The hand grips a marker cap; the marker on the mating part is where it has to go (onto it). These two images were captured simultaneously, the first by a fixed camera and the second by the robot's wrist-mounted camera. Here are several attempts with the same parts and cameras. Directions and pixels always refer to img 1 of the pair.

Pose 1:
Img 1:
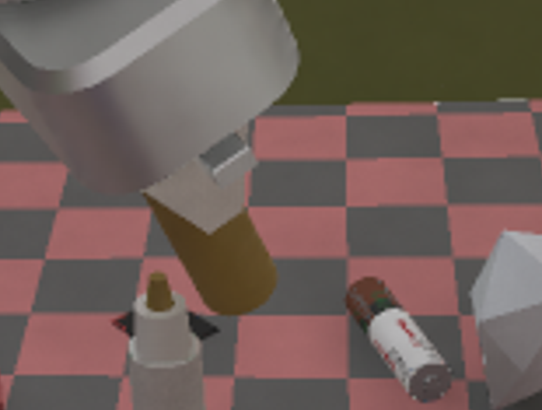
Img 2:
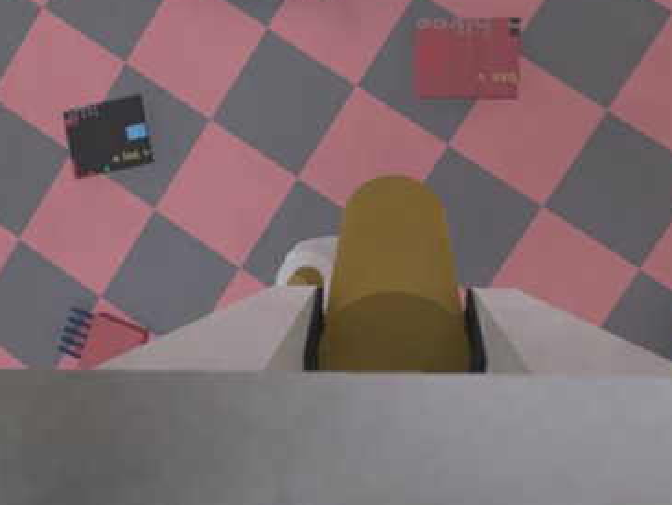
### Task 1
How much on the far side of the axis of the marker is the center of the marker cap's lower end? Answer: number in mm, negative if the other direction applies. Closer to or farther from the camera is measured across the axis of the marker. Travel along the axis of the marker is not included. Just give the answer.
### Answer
-12
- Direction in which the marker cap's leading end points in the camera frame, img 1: [0.42, 0.70, 0.57]

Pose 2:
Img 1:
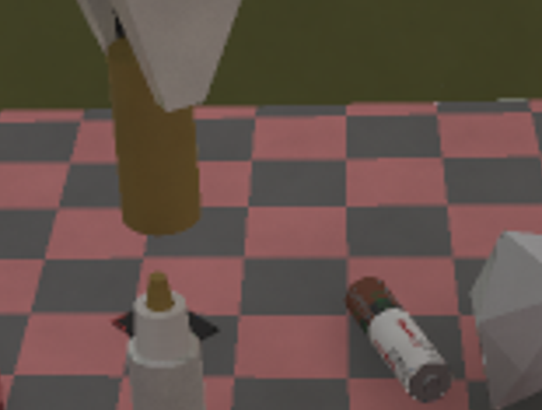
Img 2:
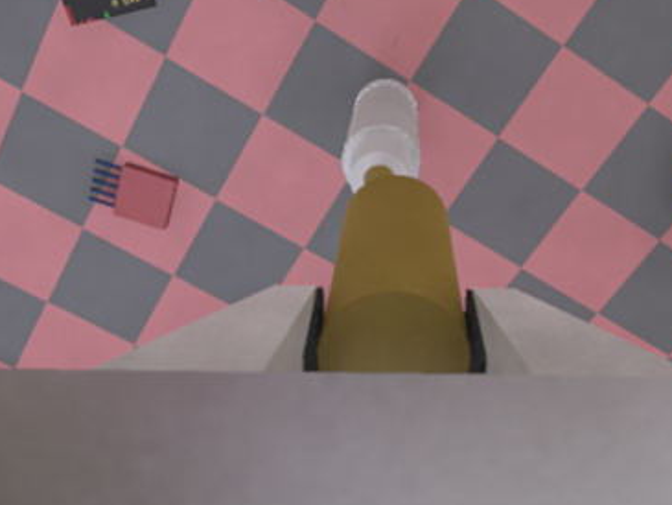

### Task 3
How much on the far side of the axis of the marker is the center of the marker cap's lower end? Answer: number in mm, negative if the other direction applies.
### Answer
-3
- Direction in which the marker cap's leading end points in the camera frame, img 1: [0.12, 0.91, 0.39]

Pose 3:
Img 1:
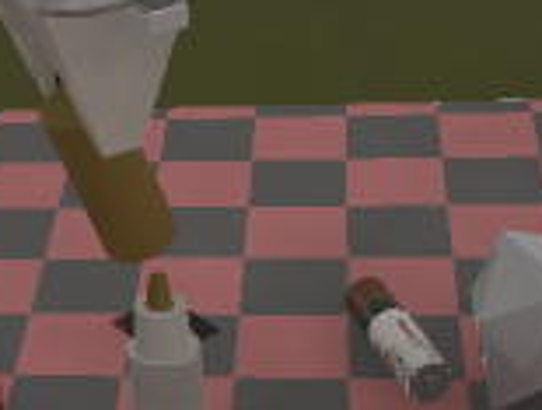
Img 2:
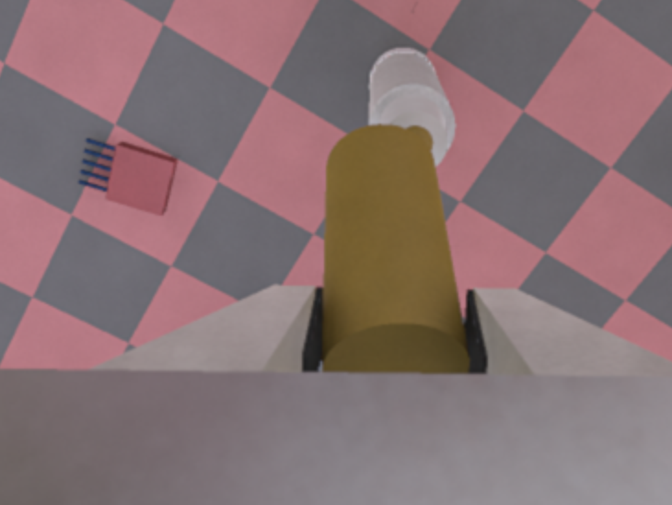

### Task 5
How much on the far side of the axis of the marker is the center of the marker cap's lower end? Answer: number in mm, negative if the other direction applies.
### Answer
6
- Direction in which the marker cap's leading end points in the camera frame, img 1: [0.39, 0.78, 0.49]

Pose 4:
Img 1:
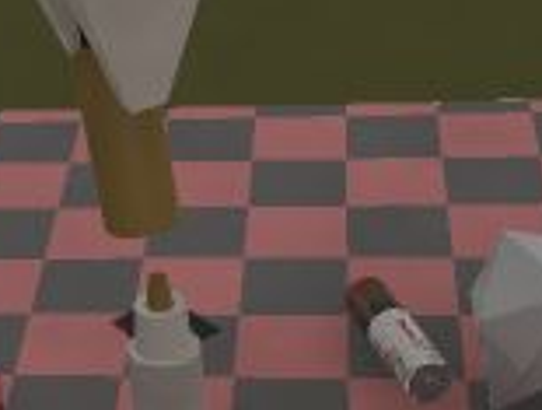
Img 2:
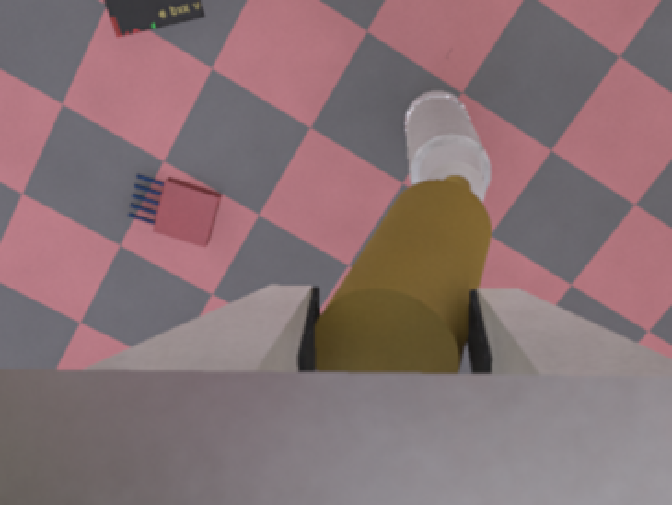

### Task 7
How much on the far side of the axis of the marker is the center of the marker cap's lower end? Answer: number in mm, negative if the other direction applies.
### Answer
4
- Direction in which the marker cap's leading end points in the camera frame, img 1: [0.21, 0.96, 0.19]
